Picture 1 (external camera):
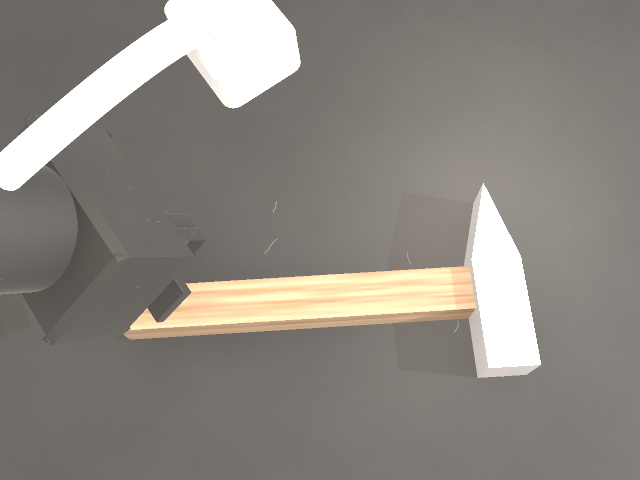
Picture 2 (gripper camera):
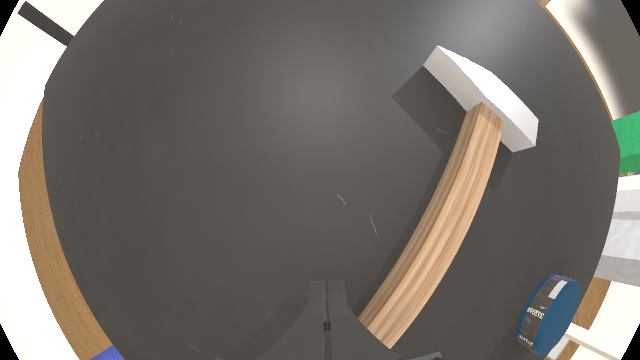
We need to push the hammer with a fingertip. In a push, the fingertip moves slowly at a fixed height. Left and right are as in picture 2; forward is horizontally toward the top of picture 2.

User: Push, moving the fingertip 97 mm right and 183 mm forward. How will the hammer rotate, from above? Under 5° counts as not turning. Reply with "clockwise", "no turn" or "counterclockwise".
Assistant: clockwise

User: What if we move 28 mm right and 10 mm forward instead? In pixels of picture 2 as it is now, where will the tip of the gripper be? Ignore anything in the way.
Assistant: (372, 269)

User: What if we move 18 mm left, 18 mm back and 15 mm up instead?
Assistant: (294, 322)

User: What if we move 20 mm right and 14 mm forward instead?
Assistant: (361, 263)
